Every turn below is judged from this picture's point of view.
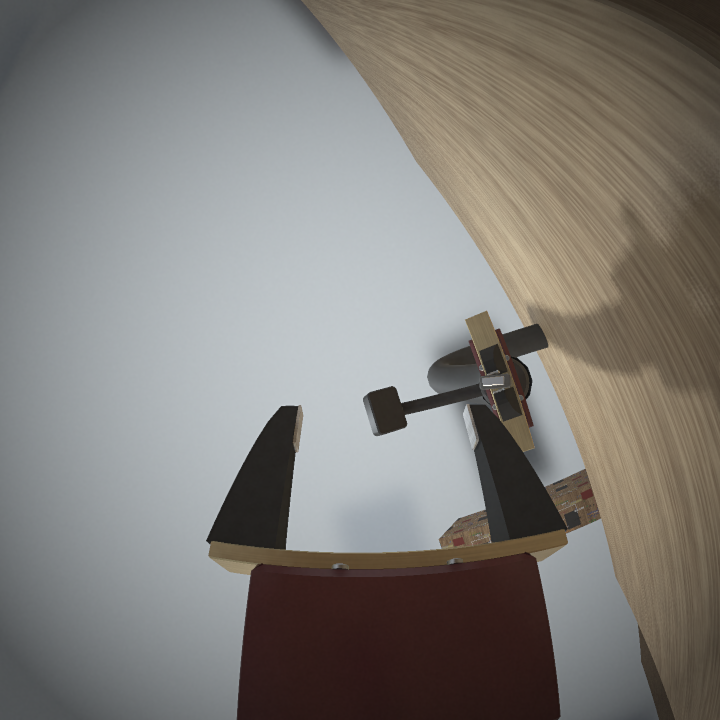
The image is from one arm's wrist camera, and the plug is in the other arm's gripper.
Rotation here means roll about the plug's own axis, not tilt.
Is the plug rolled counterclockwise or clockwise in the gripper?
clockwise

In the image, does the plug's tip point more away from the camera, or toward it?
toward
